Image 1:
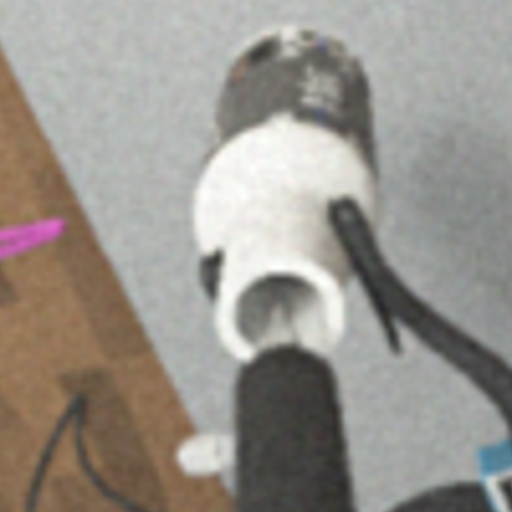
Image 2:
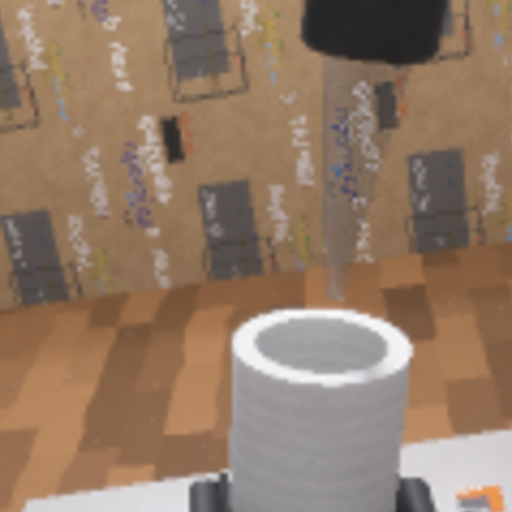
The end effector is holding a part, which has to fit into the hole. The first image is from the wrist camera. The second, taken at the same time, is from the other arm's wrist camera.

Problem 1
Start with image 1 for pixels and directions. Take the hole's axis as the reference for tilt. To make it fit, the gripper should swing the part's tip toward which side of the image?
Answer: Right
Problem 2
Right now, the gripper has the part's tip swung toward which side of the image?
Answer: Left
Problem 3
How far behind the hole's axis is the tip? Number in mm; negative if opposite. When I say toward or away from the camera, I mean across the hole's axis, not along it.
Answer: -3.6
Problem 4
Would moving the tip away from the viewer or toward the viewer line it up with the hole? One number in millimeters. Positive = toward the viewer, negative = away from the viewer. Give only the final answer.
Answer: -3.6
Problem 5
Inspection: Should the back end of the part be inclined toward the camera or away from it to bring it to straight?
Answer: The back end should be inclined 3° away from the camera.
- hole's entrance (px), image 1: [280, 315]
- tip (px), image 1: [280, 310]
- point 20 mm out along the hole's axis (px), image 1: [276, 364]
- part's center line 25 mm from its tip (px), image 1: [284, 367]
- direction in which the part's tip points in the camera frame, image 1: [0.05, -0.49, 0.87]
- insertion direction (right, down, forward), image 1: [0.11, -0.53, 0.84]
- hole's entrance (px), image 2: [321, 344]
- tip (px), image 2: [332, 298]
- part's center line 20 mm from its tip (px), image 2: [353, 156]
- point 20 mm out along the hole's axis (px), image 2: [330, 204]
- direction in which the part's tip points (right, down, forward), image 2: [-0.08, 0.89, 0.44]
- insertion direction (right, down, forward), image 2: [0.00, 0.89, 0.46]
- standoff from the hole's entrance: 5.4 mm
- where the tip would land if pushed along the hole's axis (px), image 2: [330, 334]
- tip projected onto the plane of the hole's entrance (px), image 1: [280, 298]
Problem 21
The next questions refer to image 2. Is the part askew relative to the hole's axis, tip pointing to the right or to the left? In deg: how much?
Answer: 4° left
